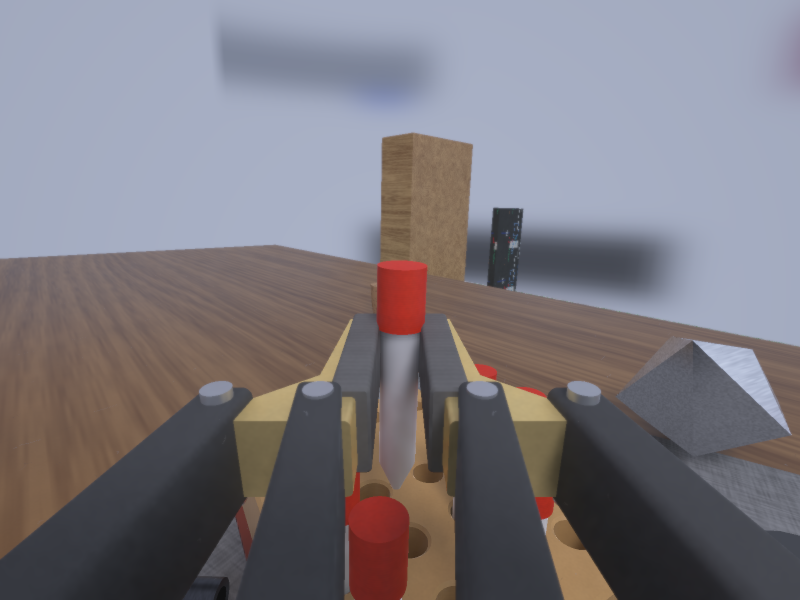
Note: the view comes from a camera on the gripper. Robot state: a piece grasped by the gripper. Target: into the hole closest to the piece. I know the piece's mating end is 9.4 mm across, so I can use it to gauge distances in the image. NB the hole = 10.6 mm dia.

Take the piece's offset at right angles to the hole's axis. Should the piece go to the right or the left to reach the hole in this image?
The right
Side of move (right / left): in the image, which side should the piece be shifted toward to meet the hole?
Right
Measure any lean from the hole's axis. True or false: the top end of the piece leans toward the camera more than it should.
True
